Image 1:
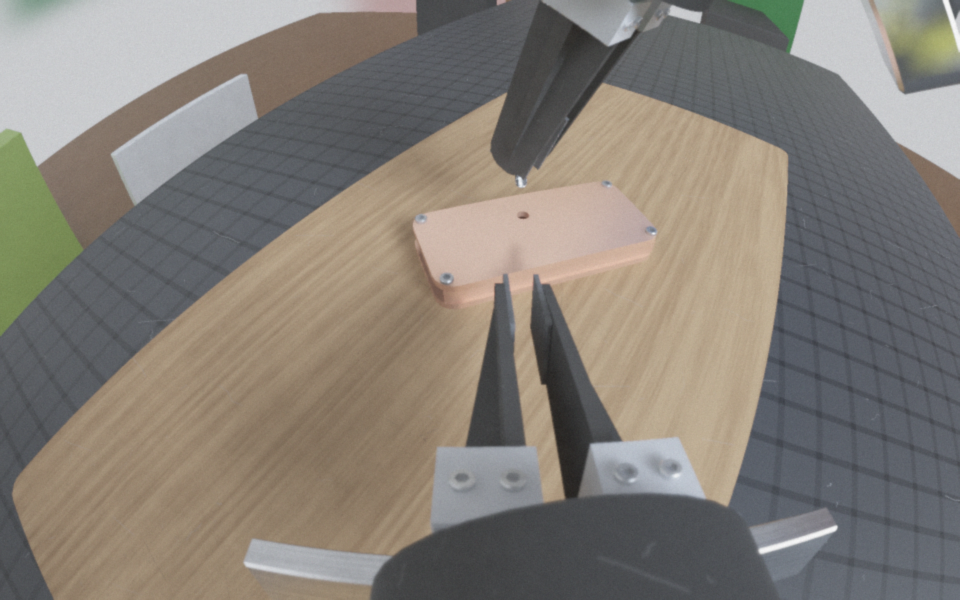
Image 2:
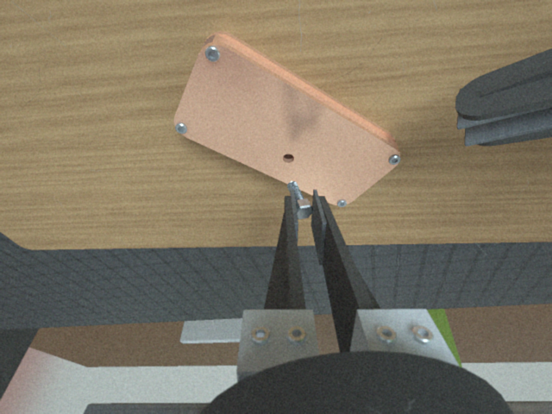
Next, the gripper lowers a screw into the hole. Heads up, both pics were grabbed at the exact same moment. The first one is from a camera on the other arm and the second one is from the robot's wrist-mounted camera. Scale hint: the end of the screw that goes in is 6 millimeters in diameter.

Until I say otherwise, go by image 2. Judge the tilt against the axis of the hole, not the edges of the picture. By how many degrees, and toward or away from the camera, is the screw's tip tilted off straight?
5 degrees, away from the camera.
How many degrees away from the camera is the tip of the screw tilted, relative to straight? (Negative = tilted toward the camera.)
5°
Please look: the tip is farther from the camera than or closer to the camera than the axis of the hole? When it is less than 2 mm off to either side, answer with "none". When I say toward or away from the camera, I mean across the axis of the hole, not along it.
none
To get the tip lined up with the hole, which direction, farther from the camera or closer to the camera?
Closer
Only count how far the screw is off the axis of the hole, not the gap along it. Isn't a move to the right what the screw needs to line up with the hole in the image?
No
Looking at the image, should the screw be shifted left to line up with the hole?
Yes
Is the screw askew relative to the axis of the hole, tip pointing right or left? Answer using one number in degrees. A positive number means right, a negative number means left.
-17
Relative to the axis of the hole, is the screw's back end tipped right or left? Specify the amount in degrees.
17° right
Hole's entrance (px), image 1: [522, 215]
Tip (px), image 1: [521, 183]
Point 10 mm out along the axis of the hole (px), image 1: [524, 200]
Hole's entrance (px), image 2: [288, 158]
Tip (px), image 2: [292, 184]
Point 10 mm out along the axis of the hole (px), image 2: [288, 169]
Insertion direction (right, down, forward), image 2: [0.05, -0.76, 0.64]
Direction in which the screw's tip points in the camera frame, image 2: [-0.25, -0.68, 0.69]
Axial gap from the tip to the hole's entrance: 21.1 mm
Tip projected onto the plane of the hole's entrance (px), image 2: [292, 159]
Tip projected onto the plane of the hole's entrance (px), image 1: [518, 216]
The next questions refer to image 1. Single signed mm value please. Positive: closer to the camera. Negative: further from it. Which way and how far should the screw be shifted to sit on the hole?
-1.6
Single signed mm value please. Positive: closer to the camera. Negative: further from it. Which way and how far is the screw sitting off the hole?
1.6
